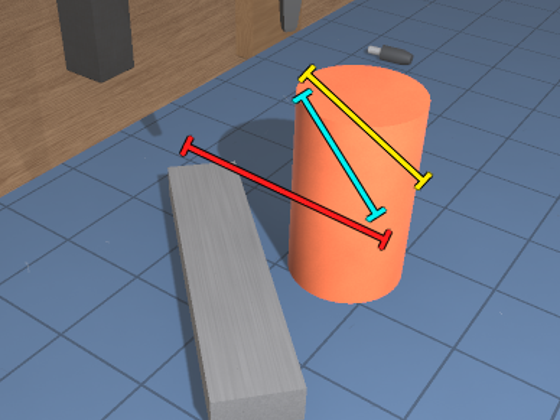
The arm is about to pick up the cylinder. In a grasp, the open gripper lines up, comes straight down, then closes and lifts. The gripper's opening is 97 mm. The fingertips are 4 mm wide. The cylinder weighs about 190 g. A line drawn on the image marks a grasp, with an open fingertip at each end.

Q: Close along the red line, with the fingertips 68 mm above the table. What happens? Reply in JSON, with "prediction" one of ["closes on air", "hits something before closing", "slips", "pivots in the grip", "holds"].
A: {"prediction": "closes on air"}
